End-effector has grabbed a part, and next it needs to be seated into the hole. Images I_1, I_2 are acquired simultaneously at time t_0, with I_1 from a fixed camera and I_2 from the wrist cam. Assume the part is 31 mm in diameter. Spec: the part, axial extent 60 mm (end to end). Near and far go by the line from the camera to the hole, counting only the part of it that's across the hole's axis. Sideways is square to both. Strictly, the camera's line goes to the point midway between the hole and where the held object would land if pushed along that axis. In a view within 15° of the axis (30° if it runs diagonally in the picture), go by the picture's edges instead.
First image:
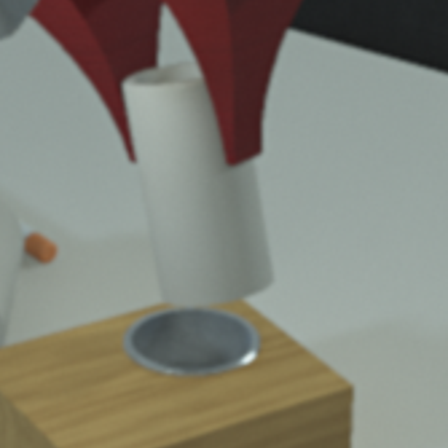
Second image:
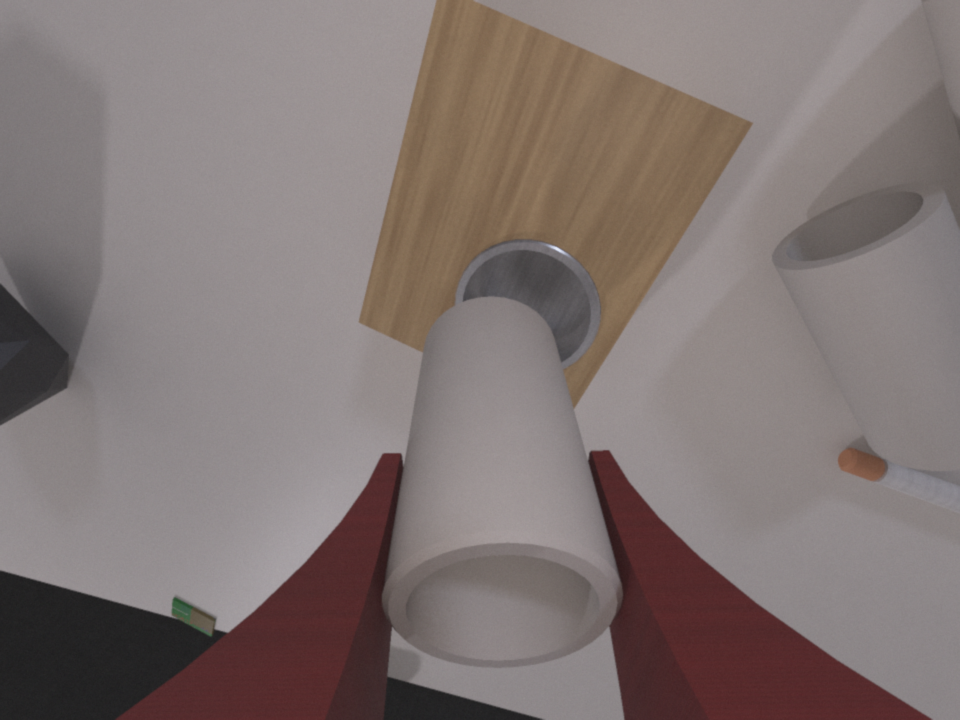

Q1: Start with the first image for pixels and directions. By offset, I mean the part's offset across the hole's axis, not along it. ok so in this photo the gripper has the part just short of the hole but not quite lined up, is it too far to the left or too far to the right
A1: too far to the right
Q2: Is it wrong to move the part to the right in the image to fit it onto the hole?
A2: Yes
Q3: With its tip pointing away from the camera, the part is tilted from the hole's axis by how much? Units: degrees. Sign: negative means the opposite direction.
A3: -12
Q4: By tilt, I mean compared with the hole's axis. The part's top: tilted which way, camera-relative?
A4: Away from the camera.
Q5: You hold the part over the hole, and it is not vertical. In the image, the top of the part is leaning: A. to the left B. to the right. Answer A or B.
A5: A
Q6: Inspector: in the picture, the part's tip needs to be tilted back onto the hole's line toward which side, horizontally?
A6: Left
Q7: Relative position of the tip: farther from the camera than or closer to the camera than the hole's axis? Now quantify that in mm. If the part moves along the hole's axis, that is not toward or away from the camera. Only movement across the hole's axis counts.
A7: 0.5 mm farther
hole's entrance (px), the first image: [192, 338]
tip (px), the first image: [217, 288]
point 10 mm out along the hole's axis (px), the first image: [192, 306]
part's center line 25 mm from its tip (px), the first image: [202, 200]
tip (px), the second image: [489, 356]
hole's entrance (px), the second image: [524, 313]
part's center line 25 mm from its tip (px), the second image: [493, 428]
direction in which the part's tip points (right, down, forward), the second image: [-0.01, -0.55, 0.83]
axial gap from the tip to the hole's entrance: 15.6 mm
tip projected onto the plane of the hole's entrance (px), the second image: [504, 328]
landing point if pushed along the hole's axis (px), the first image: [217, 337]
